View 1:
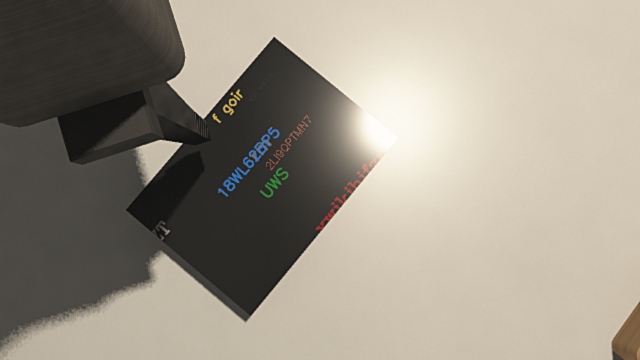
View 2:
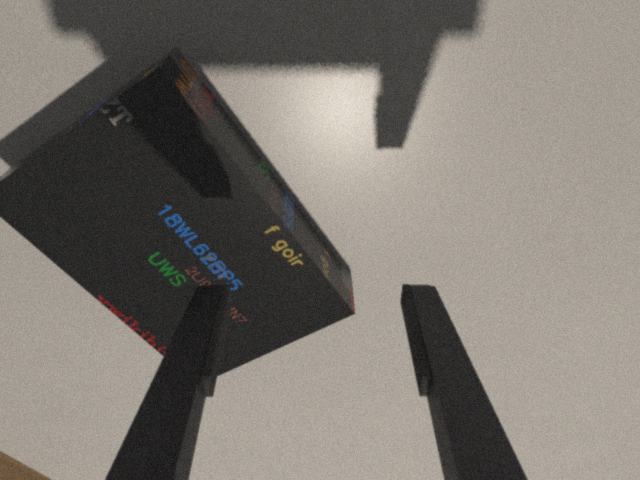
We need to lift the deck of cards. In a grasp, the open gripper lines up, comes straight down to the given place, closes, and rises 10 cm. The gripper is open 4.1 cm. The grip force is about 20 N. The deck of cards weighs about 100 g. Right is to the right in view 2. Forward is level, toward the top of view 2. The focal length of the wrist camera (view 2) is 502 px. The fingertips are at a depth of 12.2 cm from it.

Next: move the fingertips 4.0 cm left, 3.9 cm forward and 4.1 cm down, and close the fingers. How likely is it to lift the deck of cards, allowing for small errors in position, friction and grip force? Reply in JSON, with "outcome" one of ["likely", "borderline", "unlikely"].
{"outcome": "unlikely"}

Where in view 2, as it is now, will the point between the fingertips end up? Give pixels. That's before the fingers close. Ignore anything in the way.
(163, 78)

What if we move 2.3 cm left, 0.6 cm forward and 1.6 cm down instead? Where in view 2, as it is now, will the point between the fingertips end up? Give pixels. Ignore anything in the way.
(230, 235)

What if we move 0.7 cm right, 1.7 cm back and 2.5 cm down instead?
(340, 279)

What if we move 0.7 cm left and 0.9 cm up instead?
(284, 318)

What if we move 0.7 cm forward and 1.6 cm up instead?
(316, 315)

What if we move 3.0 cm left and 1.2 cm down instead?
(200, 263)

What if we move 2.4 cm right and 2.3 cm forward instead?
(426, 212)

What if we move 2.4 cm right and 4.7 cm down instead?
(392, 194)
